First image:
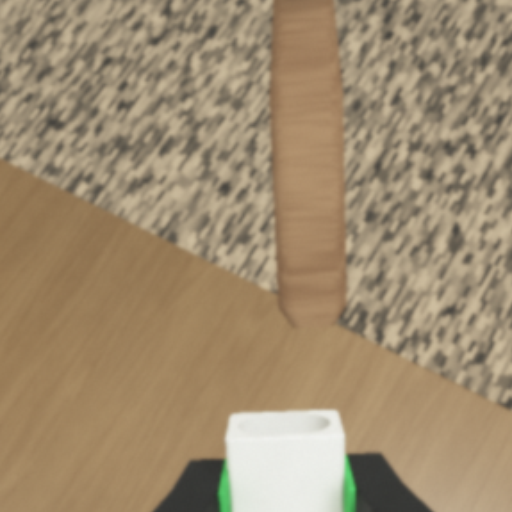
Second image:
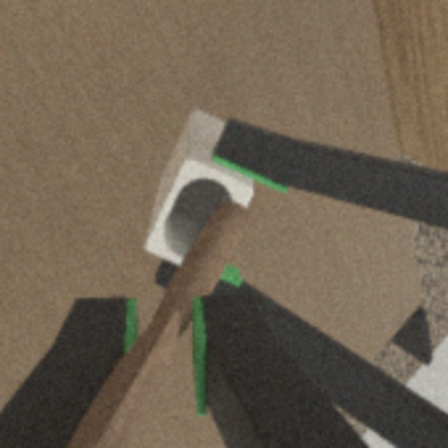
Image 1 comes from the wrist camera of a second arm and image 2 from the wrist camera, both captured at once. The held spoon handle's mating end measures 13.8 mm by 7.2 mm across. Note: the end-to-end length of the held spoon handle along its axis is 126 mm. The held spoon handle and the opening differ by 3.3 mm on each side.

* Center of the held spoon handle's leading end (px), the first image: (313, 326)
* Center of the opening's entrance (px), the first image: (284, 423)
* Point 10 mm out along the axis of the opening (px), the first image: (282, 379)
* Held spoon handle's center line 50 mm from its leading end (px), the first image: (304, 52)
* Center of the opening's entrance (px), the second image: (198, 219)
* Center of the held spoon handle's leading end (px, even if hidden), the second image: (225, 227)
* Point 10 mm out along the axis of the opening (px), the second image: (197, 231)
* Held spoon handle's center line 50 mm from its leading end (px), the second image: (188, 290)
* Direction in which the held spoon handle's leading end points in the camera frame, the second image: [0.20, -0.30, 0.93]
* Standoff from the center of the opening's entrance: 21.7 mm
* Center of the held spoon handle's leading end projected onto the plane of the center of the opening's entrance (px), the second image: (225, 201)
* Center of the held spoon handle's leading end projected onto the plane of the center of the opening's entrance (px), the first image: (315, 428)
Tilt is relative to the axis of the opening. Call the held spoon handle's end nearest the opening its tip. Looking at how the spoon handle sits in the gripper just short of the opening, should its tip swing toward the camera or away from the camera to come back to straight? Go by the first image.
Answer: Its tip should swing 8.1° away from the camera.
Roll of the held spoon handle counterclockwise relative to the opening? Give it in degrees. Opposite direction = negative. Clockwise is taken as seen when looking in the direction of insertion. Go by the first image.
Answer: -3.9
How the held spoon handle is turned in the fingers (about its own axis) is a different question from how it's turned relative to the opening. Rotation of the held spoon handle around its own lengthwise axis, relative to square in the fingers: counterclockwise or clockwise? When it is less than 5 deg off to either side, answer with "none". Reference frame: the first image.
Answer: Clockwise
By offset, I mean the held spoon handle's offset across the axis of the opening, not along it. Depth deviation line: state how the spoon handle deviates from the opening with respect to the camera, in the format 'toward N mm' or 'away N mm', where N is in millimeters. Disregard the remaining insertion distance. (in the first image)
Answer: toward 4.0 mm
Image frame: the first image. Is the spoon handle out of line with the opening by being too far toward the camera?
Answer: Yes
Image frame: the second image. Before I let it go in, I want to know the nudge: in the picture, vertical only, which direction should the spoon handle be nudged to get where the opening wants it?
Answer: Down
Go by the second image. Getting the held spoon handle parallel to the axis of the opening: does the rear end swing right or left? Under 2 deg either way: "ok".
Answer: Right
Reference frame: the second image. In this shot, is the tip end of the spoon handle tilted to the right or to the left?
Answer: It's tilted to the right.
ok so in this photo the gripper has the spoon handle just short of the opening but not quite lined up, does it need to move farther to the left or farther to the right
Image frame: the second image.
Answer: farther to the left
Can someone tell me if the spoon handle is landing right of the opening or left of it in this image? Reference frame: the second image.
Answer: It's landing right of it.
